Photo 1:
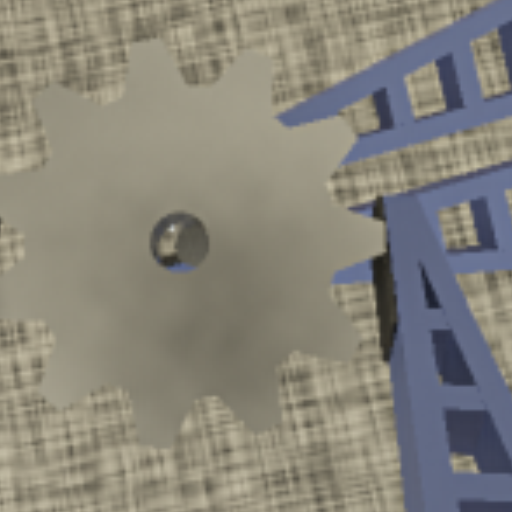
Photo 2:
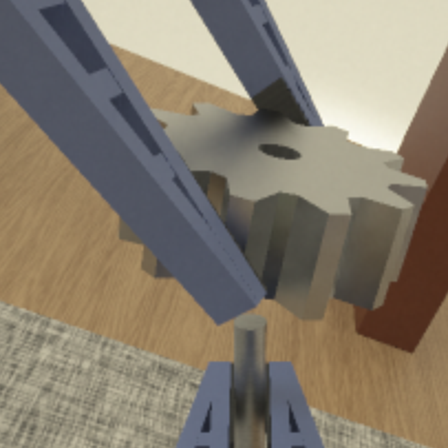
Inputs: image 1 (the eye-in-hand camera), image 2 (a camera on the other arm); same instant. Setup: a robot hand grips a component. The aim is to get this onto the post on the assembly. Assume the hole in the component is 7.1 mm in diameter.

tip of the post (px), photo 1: (195, 245)
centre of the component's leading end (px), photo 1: (185, 249)
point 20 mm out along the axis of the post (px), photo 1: (199, 265)
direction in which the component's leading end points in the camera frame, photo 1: [0.02, 0.04, 1.00]
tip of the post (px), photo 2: (250, 321)
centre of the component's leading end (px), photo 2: (259, 248)
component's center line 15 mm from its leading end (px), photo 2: (277, 163)
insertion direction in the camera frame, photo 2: [0.00, 0.81, 0.58]
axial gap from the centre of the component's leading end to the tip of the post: 13.8 mm
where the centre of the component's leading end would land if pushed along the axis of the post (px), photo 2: (259, 318)
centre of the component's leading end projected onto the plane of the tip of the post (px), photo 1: (184, 237)
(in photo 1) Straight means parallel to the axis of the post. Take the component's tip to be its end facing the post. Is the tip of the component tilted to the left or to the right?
The tip is tilted to the right.
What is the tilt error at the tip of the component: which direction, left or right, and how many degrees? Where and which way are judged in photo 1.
Right, 3°
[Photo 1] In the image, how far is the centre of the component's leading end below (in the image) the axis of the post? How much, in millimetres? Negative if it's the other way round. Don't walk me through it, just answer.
-1.3
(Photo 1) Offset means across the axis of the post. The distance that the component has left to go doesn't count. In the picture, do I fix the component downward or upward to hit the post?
Fix it downward in the picture.
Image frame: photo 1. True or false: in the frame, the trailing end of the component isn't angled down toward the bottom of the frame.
True
